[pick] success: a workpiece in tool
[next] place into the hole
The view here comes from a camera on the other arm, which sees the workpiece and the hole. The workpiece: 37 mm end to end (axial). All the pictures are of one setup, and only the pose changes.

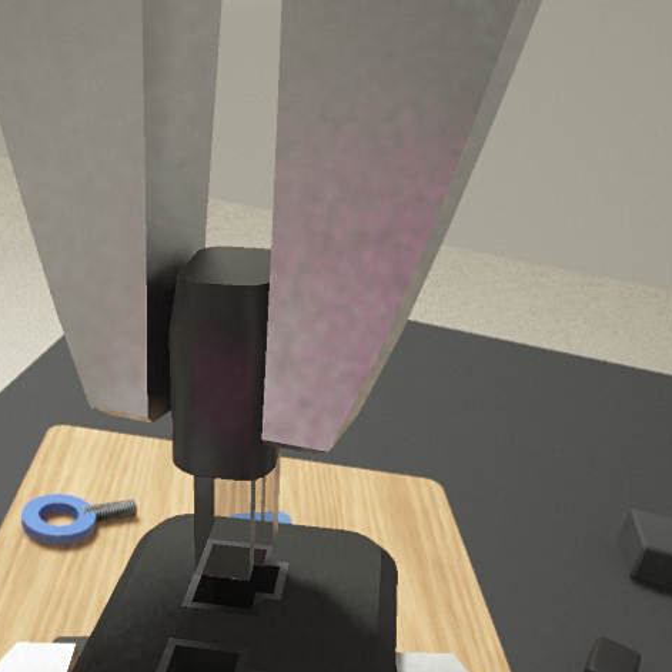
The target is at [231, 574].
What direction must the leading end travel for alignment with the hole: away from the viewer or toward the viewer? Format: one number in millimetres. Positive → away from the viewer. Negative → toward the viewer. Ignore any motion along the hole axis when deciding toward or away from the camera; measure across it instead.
0.0

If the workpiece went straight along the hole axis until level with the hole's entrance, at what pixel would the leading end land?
[231, 574]

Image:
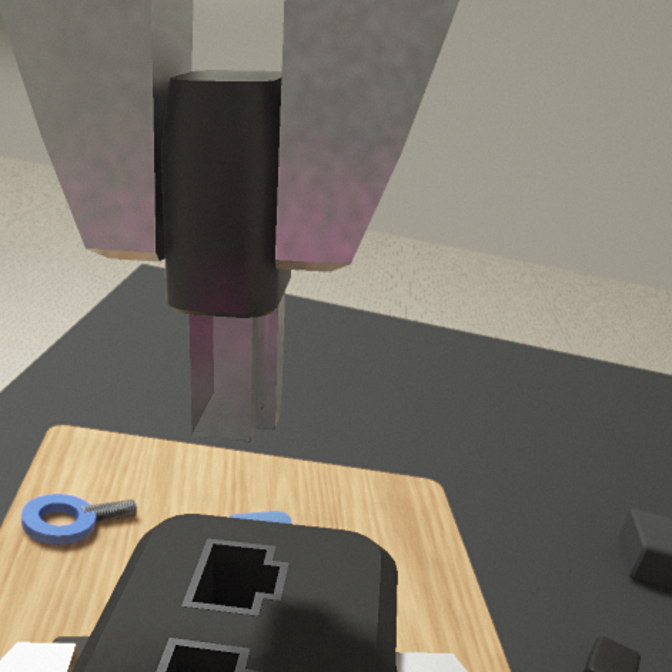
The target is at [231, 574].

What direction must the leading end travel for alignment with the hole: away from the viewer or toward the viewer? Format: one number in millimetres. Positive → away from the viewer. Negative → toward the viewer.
0.0

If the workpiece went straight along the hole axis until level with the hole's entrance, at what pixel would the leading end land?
[230, 574]

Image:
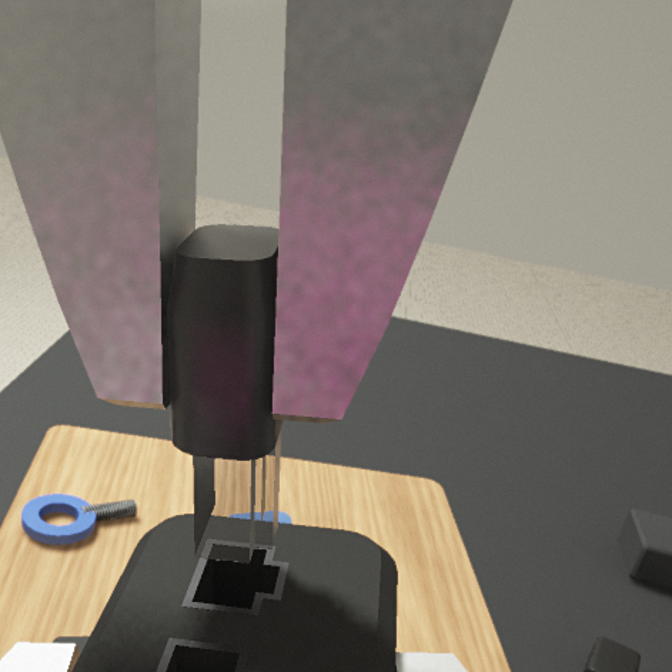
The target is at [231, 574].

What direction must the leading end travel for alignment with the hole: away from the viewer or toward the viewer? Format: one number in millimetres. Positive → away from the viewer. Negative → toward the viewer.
0.0

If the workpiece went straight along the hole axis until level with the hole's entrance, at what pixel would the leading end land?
[231, 574]

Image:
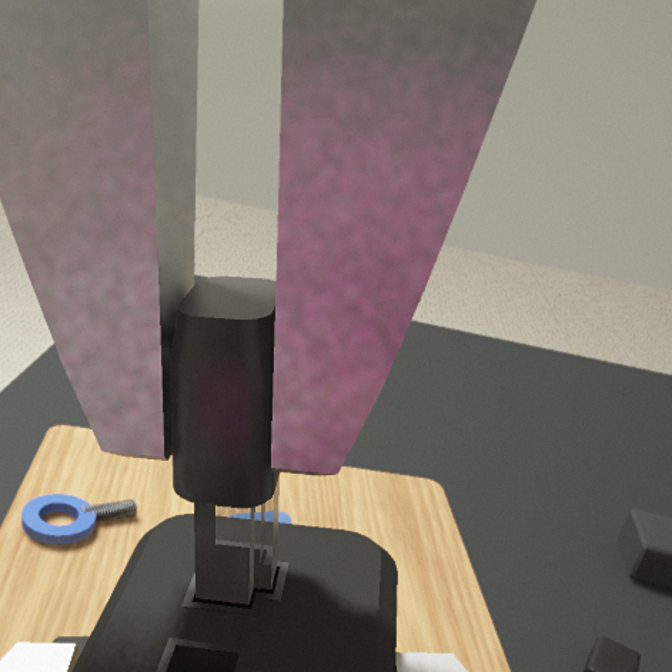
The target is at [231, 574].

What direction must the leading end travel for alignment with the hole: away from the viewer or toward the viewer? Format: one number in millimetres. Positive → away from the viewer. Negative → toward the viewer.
0.0

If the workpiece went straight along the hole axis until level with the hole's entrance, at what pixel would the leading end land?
[231, 574]

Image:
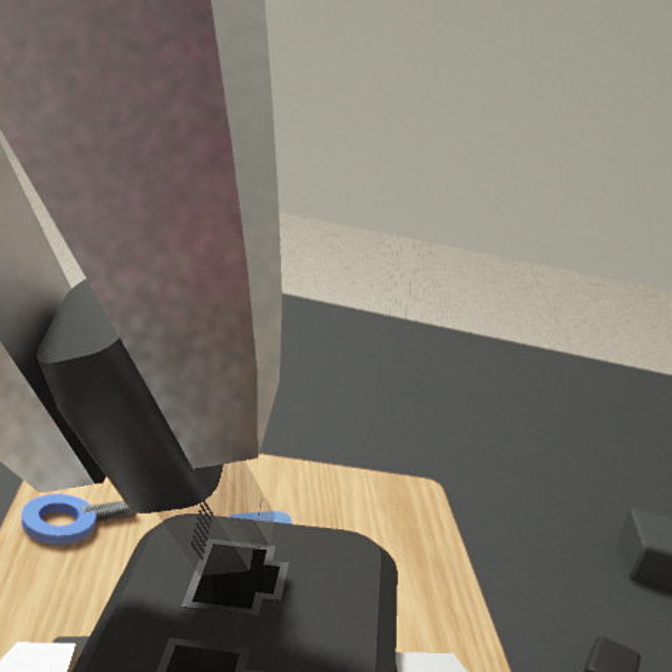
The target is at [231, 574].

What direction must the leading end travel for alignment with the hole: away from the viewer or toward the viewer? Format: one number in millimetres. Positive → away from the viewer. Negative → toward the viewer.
-1.6

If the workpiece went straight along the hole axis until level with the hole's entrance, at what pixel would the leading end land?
[232, 567]

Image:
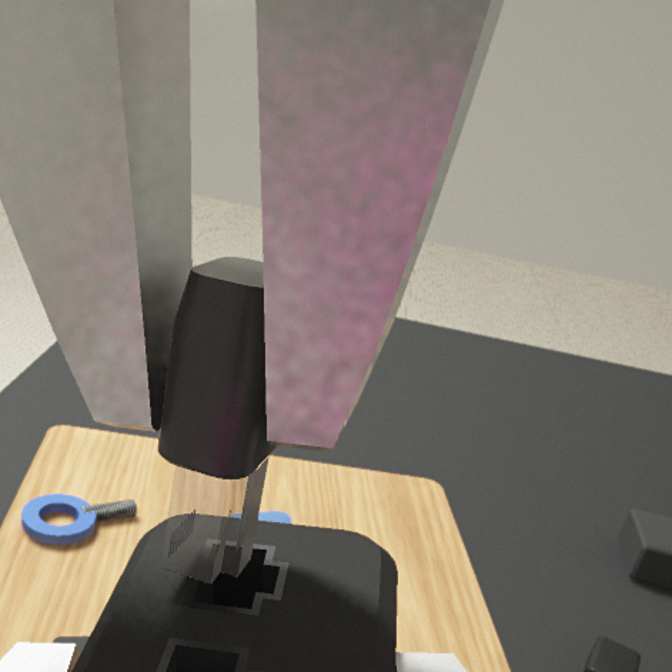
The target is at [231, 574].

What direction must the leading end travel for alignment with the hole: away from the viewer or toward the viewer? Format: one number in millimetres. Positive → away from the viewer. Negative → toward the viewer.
-0.9

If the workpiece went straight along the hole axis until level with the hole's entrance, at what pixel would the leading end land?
[203, 570]

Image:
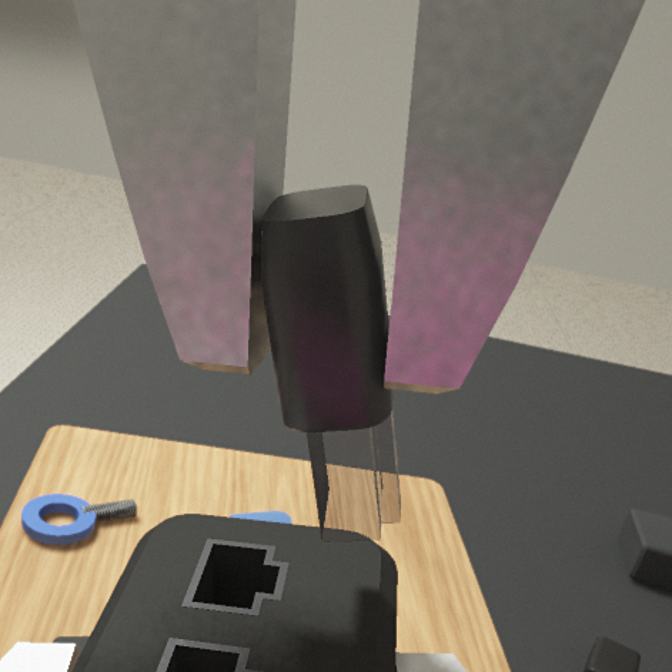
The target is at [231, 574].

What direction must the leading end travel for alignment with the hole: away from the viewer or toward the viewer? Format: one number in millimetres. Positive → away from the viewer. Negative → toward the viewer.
2.1

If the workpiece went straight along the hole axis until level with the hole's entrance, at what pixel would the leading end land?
[347, 591]

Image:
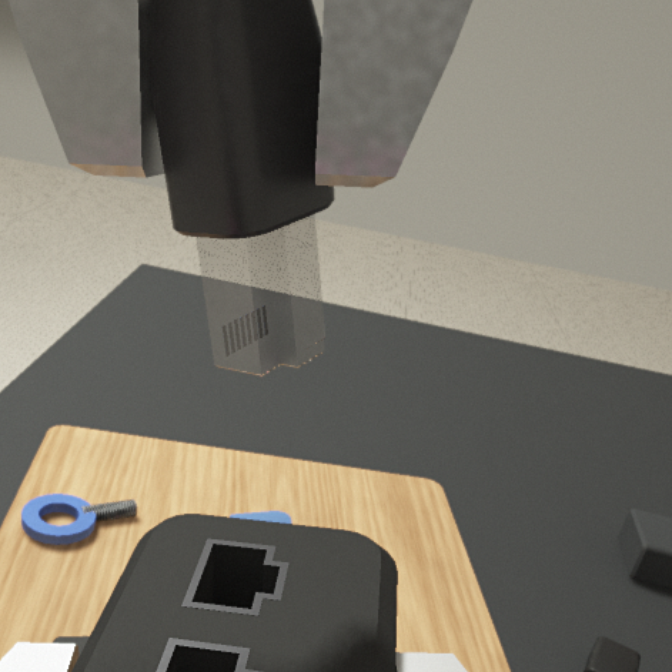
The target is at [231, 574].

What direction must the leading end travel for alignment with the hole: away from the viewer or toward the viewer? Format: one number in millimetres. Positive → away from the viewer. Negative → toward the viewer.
0.6

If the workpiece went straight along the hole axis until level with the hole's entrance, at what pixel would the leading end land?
[265, 578]
